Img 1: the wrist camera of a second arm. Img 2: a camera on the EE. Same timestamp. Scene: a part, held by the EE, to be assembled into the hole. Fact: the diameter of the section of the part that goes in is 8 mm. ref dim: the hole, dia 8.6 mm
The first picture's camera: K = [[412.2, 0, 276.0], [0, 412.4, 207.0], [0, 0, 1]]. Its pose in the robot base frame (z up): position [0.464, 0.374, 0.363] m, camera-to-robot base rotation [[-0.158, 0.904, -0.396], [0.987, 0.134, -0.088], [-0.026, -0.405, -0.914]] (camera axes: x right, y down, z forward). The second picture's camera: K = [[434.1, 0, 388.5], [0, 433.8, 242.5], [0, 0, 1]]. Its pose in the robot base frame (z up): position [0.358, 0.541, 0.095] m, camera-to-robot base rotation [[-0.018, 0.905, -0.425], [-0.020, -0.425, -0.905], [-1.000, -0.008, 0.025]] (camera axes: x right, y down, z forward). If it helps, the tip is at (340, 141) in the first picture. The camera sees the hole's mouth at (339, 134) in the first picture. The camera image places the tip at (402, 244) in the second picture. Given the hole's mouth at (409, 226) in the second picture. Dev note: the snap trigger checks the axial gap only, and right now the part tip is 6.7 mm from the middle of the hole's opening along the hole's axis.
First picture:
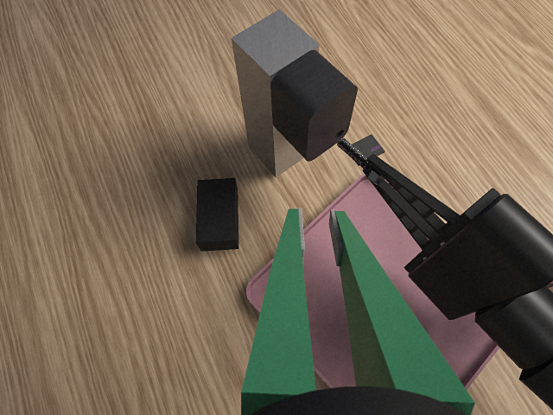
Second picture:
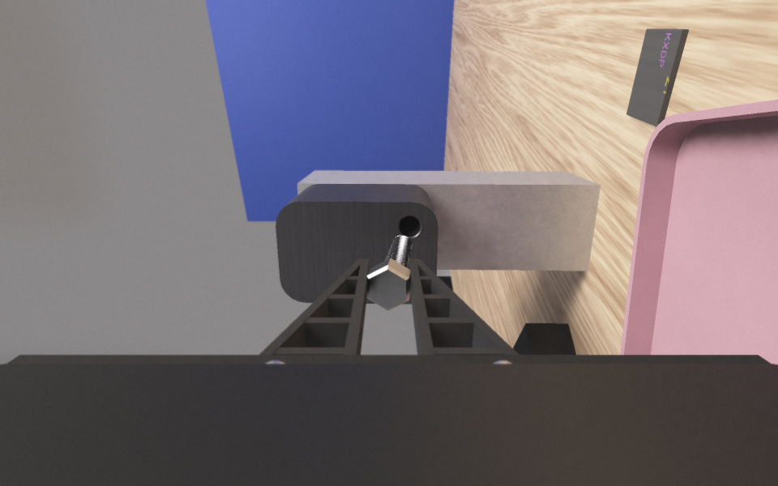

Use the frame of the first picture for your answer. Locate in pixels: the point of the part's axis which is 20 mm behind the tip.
(358, 157)
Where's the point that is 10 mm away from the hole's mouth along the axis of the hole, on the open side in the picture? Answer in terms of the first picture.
(348, 143)
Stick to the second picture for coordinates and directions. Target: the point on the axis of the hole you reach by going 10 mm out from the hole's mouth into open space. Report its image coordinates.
(410, 234)
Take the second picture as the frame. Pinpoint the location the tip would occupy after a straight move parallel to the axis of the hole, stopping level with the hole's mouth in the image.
(402, 239)
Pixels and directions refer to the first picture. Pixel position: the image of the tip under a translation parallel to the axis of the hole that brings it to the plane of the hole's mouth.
(334, 135)
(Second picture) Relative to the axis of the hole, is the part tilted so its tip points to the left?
no
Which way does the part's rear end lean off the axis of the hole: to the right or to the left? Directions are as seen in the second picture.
left
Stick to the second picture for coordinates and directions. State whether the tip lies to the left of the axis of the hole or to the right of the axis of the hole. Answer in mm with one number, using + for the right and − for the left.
-3
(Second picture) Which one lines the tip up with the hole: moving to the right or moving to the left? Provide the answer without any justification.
right
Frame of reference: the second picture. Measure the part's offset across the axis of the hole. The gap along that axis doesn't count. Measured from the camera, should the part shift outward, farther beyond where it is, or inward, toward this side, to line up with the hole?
Inward
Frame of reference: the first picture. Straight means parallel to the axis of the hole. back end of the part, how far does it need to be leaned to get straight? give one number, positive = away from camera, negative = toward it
+5°
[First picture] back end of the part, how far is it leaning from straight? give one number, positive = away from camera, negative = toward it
-5°
